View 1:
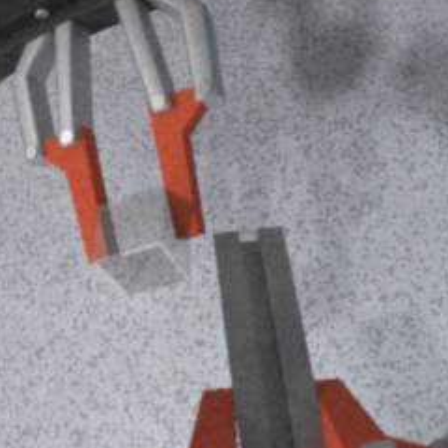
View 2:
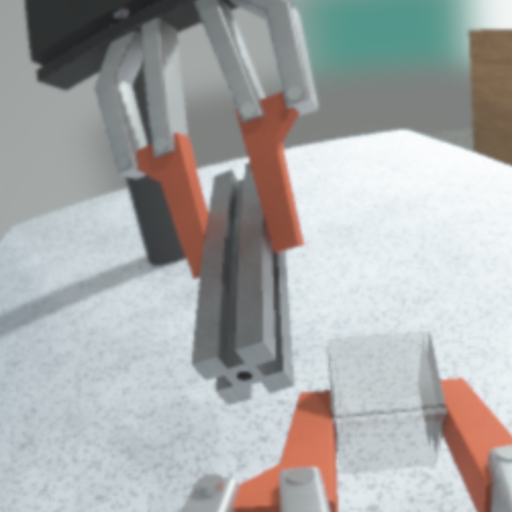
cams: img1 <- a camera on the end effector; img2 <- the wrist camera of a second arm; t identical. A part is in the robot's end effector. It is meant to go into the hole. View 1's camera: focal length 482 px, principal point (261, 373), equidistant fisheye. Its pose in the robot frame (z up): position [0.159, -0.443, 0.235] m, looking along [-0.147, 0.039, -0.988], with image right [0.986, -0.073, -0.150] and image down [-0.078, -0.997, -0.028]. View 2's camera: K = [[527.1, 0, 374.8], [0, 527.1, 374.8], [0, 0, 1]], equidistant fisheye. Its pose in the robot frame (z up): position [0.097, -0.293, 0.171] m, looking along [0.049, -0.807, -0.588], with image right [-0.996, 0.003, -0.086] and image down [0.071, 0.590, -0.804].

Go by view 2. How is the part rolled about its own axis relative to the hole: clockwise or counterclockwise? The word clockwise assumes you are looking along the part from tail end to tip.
clockwise

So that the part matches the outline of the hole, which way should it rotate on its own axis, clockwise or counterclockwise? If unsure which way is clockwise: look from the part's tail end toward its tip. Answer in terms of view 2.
counterclockwise

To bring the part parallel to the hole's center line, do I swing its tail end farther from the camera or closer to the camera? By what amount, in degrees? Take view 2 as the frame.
1 deg closer

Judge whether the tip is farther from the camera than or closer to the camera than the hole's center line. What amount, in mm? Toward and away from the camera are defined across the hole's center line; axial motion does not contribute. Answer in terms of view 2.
3.6 mm farther

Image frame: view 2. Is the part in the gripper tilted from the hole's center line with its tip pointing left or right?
right

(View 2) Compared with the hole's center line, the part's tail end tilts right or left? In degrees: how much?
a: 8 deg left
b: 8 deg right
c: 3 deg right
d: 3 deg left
d
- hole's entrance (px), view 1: (143, 272)
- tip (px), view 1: (247, 249)
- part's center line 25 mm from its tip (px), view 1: (259, 321)
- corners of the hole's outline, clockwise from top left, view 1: (98, 263), (160, 245), (186, 280), (129, 294)
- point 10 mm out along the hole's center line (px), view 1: (142, 298)
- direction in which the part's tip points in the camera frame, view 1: [-0.15, -0.92, 0.35]
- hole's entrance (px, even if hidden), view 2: (378, 364)
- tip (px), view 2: (244, 376)
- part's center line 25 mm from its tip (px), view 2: (244, 306)
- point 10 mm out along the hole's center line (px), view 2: (374, 333)
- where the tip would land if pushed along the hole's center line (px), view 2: (244, 378)
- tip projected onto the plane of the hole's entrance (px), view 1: (247, 247)
